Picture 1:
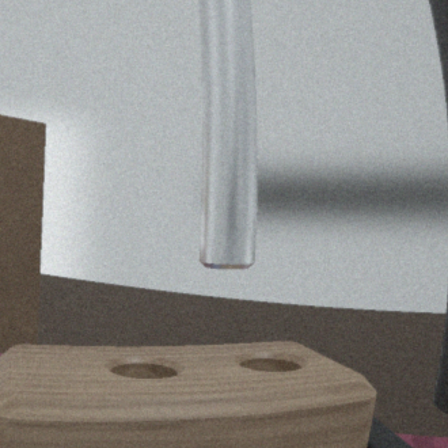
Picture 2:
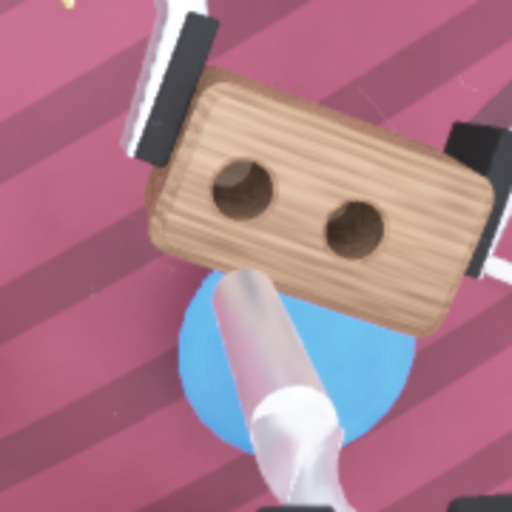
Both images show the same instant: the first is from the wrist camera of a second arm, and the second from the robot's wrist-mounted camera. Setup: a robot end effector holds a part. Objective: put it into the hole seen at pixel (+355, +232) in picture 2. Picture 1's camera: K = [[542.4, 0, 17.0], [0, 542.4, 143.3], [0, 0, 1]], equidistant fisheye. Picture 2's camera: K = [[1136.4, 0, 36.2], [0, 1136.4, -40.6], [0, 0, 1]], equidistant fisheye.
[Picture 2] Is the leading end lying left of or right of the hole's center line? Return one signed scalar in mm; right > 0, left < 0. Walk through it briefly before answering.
Leading end at (243, 297), hole at (355, 232)
Gap along the axis ≈ 12.7 mm
Pushed straight in, it lands at (234, 273)
Its miss has a component of 120.2 px left
Scale that way ≈ 6.38 px/mm
Offset = 120.2 / 6.38 = 18.8 mm
Answer: -18.8

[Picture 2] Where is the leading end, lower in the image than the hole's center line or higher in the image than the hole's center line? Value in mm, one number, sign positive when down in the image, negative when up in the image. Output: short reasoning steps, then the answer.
Leading end at (243, 297), hole at (355, 232)
Gap along the axis ≈ 12.7 mm
Pushed straight in, it lands at (234, 273)
Its miss has a component of 38.4 px down in the image
Scale that way ≈ 6.23 px/mm
Offset = 38.4 / 6.23 = 6.2 mm
Answer: +6.2

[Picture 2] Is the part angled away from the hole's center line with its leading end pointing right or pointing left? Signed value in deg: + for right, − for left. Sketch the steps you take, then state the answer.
Leading end at (243, 297)
50 mm back along its center line: (299, 441)
If it were straight, that would be at (299, 441)
The difference has a component of 0.0 px left
At about 9.72 px/mm, that's 0.0 / 9.72 = 0.0 mm
Its back end leans asin(0.0 / 50) = 0° that way
Answer: 0
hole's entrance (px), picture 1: (144, 367)
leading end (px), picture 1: (226, 267)
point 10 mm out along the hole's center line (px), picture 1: (149, 296)
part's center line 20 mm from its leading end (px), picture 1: (229, 144)
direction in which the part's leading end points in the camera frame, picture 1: [-0.04, 0.99, -0.11]
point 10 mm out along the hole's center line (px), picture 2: (370, 248)
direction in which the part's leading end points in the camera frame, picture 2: [0.06, -0.01, 1.00]
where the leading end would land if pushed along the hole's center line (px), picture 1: (221, 343)

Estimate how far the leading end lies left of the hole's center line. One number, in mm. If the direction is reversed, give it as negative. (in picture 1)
-11.2

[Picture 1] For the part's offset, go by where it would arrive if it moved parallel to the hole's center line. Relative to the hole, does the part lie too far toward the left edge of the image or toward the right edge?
It lies too far toward the right edge.
